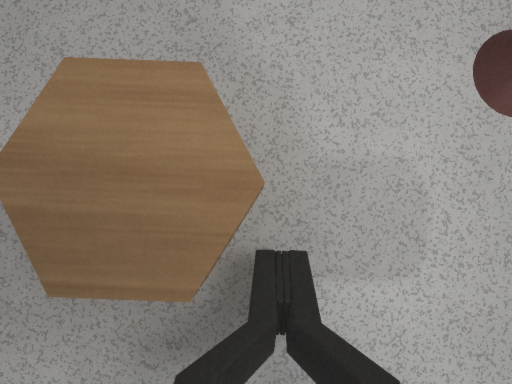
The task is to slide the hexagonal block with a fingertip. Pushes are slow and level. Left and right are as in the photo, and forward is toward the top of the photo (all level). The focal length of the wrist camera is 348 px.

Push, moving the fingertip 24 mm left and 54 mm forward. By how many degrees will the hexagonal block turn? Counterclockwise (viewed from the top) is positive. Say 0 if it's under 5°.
22
